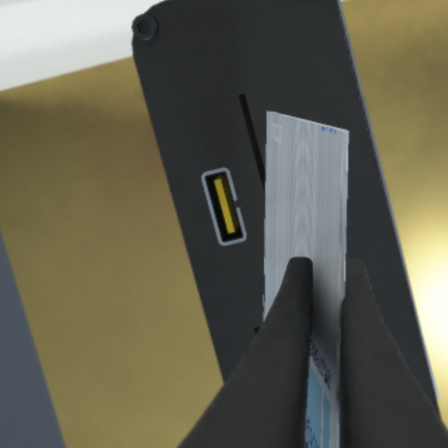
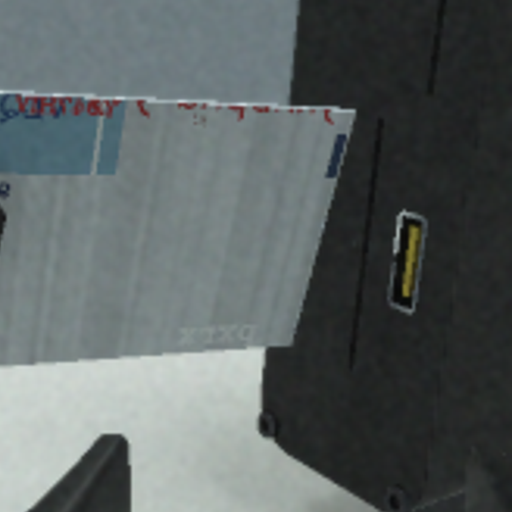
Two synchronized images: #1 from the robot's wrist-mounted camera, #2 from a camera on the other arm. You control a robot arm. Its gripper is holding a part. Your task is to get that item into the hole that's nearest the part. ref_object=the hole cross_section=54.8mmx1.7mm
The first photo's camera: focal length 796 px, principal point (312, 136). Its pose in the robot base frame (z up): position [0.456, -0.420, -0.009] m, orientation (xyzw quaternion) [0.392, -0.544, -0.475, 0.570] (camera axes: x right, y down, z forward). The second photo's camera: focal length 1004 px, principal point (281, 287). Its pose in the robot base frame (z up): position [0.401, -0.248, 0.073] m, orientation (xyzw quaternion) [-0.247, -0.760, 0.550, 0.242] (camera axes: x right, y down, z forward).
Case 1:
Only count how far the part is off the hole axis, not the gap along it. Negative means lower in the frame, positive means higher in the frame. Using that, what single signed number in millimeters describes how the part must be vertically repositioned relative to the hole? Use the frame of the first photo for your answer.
+4 mm

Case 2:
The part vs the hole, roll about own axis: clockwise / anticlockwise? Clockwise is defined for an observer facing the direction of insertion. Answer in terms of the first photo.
clockwise

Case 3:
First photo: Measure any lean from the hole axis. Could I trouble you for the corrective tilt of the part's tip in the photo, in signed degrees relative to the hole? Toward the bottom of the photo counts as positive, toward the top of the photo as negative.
-3°

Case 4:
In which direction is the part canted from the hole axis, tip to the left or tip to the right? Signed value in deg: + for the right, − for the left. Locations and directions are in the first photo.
-13

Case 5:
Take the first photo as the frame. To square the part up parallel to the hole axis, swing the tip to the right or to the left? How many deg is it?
right, 13 degrees
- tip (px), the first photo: (266, 221)
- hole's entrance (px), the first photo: (268, 196)
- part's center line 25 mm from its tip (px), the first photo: (280, 240)
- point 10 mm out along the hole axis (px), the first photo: (264, 203)
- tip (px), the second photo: (321, 235)
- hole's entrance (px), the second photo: (365, 248)
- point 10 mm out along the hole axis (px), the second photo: (330, 252)
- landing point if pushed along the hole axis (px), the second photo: (367, 230)
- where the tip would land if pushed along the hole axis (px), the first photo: (271, 210)
